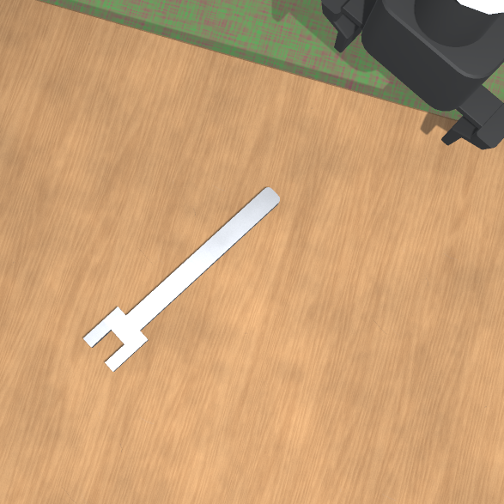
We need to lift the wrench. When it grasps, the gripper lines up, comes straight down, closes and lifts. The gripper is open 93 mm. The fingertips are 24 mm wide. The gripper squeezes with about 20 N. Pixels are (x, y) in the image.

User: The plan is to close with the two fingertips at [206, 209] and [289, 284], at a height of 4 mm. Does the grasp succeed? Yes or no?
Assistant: Yes
